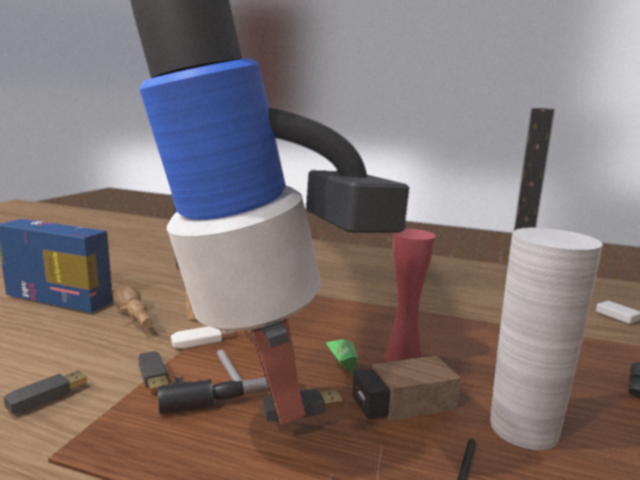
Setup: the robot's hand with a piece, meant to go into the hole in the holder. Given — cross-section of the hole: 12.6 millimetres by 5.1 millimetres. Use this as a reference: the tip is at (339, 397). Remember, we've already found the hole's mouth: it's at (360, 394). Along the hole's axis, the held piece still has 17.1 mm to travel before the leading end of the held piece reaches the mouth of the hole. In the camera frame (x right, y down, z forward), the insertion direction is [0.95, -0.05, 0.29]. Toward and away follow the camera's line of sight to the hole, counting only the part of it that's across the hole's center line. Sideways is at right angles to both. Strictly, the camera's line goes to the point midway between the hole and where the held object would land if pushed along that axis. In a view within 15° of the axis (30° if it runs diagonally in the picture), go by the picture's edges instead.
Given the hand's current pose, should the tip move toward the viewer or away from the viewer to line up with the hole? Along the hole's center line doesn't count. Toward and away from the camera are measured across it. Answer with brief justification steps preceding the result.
Tip at (339, 397), hole at (360, 394)
Gap along the axis ≈ 17.1 mm
Pushed straight in, it lands at (365, 393)
Its miss has a component of 4.6 px toward the viewer
Scale that way ≈ 0.57 px/mm
Offset = 4.6 / 0.57 = 8.1 mm
=> Away
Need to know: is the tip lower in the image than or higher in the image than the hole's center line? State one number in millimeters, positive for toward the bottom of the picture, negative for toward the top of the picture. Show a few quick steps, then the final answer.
Tip at (339, 397), hole at (360, 394)
Gap along the axis ≈ 17.1 mm
Pushed straight in, it lands at (365, 393)
Its miss has a component of 0.2 px toward the top of the picture
Scale that way ≈ 1.66 px/mm
Offset = 0.2 / 1.66 = 0.1 mm
=> -0.1
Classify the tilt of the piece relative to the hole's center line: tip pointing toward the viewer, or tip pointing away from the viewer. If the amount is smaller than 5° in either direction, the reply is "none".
none
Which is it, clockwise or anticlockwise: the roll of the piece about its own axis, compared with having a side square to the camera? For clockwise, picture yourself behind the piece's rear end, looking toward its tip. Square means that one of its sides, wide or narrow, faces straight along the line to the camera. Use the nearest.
Clockwise
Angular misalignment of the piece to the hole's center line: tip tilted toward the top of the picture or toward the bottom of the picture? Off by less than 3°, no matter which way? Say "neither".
neither
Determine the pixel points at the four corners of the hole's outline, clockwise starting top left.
(357, 386), (364, 396), (364, 403), (356, 392)
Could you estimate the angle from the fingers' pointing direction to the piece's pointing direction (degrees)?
76
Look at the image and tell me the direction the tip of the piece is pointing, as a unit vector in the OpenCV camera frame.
[0.95, -0.05, 0.30]
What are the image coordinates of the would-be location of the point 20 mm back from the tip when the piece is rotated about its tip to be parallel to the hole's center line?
(308, 402)
